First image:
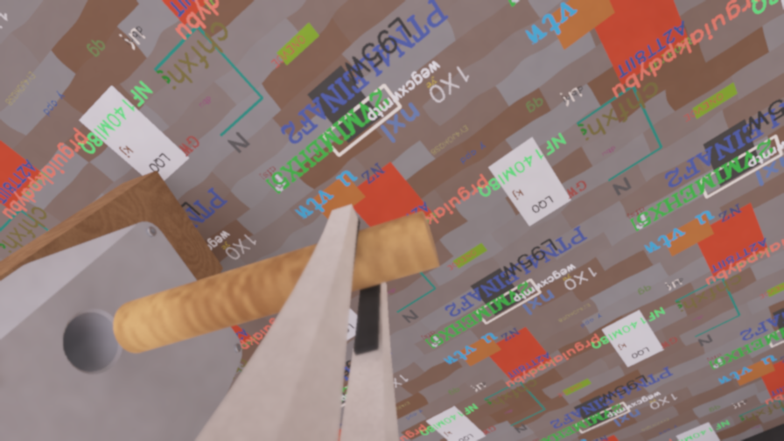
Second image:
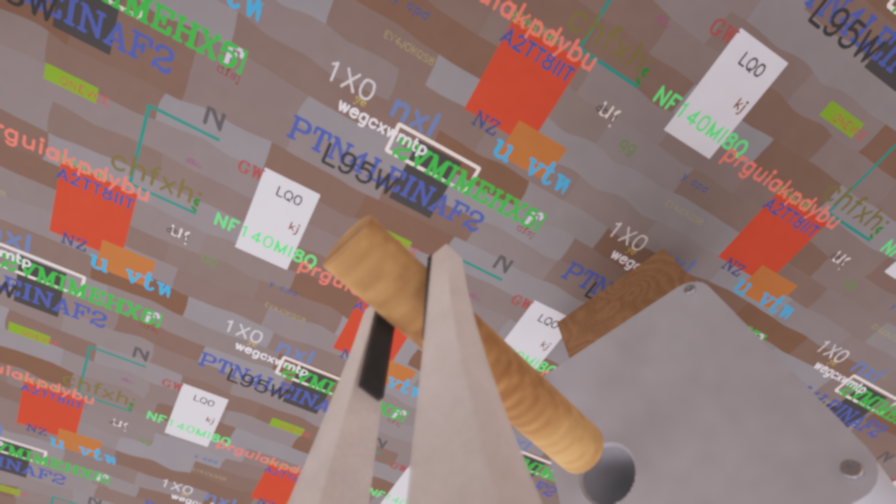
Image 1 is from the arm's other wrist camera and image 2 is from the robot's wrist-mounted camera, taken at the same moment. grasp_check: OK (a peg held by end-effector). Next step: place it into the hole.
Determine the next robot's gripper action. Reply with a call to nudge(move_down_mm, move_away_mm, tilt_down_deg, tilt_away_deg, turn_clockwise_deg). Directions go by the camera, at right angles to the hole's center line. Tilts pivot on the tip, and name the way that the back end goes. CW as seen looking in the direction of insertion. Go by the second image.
nudge(0.6, -0.6, 0, 1, 0)
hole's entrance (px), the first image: (95, 340)
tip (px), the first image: (136, 326)
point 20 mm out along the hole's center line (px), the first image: (151, 322)
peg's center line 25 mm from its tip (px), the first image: (208, 304)
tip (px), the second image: (580, 447)
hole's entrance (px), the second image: (606, 472)
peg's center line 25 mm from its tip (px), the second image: (529, 402)
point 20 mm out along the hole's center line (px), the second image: (568, 439)
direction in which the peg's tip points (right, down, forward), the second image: [0.67, 0.65, 0.36]
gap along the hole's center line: 14 mm
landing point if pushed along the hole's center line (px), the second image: (606, 470)
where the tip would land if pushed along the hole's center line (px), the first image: (97, 339)
